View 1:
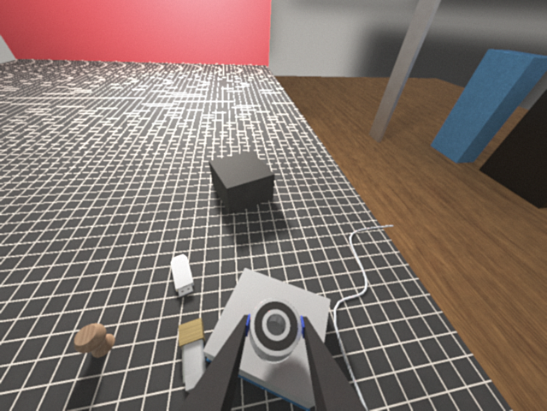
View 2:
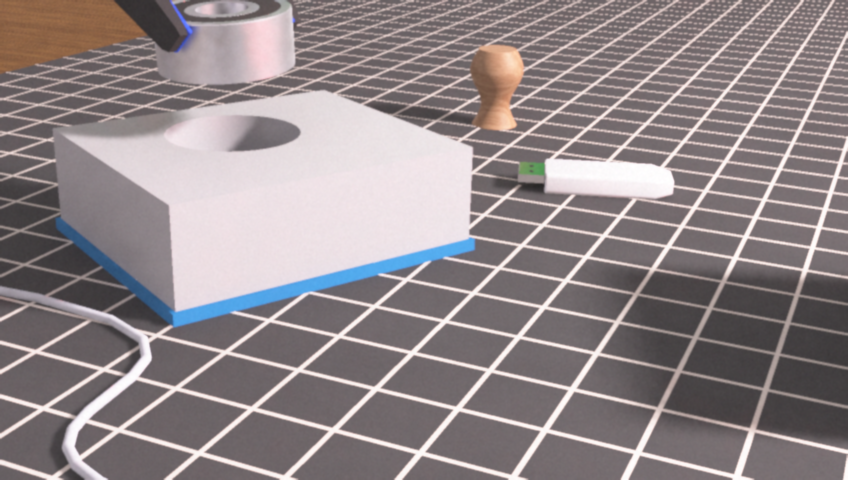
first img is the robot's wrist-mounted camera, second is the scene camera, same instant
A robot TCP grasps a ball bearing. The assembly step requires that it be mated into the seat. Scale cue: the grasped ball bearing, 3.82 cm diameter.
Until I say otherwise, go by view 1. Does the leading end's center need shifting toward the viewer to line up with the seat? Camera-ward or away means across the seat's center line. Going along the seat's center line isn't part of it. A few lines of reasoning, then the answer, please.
View 1: leading end at (273, 331), seat at (273, 335)
View 2: leading end at (227, 65), seat at (233, 132)
Let g be the gap along the axis, d the offset away from view 1's camera, and s the offset to the right in view 1
s ≈ -0.6 mm
In view 1 it looks 2.5 mm out along the axis: 0.27 g + 0.96 d + 0.01 s = 2.5
In view 2 it looks 18.9 mm out along the axis: 0.96 g - 0.22 d - 0.16 s = 18.9
Solving: g = 19.0 mm, d = -2.7 mm
Answer: No
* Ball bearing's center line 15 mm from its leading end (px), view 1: (276, 324)
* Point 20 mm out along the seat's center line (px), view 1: (274, 327)
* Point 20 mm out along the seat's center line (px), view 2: (230, 63)
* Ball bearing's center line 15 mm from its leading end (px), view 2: (222, 12)
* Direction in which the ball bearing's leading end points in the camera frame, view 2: [0.02, 0.91, 0.41]
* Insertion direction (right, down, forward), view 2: [-0.02, 0.93, 0.36]
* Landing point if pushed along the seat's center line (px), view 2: (229, 130)
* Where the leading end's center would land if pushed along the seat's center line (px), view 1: (272, 338)
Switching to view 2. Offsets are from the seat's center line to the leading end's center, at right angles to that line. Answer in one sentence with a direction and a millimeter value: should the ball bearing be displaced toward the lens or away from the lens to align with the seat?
It should be displaced 2.5 mm toward the lens.
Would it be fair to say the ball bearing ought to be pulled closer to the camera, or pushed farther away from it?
pulled
